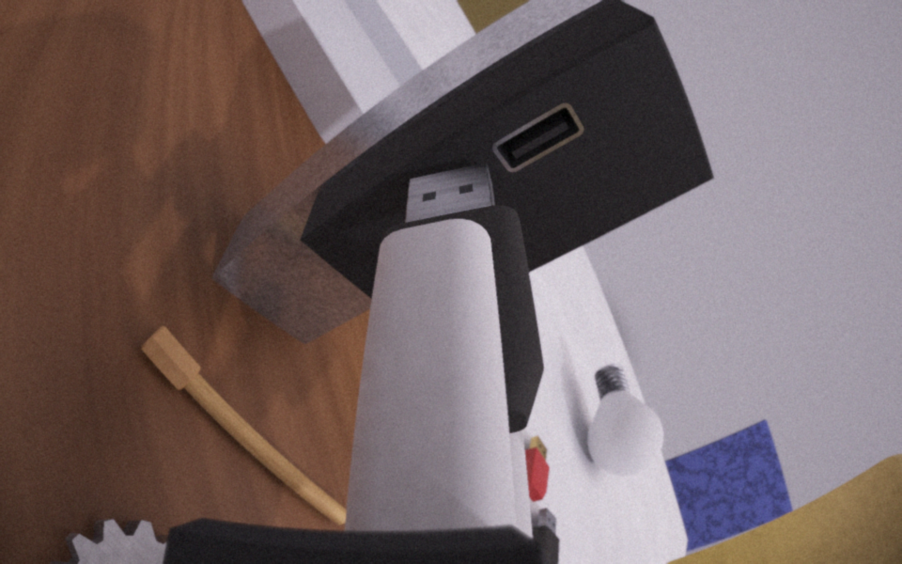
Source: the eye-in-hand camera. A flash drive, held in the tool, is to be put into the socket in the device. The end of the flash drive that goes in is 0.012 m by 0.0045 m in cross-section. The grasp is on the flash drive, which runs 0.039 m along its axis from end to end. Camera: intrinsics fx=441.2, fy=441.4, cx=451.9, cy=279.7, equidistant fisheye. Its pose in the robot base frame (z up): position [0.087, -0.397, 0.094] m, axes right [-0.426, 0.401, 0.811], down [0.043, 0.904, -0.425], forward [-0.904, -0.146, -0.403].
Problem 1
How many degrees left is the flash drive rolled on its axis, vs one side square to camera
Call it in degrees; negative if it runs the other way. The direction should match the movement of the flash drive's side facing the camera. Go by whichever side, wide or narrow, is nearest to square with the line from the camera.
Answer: 13.3
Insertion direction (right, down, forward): [-0.02, -0.70, 0.71]
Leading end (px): [451, 182]
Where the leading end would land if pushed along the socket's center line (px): [450, 173]
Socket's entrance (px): [538, 138]
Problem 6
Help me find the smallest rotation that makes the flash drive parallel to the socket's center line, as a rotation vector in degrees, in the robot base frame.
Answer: [2, -1, -2]
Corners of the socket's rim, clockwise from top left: [495, 147], [565, 106], [580, 130], [512, 169]
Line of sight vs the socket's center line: 28.6°
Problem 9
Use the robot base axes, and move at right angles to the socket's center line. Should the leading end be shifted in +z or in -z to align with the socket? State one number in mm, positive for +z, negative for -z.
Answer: 14.5
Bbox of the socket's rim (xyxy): [495, 106, 580, 169]
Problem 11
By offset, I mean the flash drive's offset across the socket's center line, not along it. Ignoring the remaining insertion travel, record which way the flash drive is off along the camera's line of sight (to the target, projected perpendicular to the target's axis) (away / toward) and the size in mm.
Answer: Away, 3.4 mm
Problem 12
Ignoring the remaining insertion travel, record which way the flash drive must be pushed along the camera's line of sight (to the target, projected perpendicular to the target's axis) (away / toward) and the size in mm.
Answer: Toward, 3.4 mm
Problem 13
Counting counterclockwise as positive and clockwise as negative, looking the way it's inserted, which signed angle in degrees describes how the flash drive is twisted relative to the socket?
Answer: -22.0°
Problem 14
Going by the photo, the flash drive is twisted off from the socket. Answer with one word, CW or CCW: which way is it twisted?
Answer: CW
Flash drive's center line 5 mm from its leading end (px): [451, 202]
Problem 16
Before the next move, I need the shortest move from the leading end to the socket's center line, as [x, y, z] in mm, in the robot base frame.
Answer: [-1.9, 1.7, 14.5]
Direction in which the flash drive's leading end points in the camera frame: [-0.01, -0.74, 0.67]
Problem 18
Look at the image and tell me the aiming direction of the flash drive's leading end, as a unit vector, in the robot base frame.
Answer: [-0.63, -0.77, 0.04]
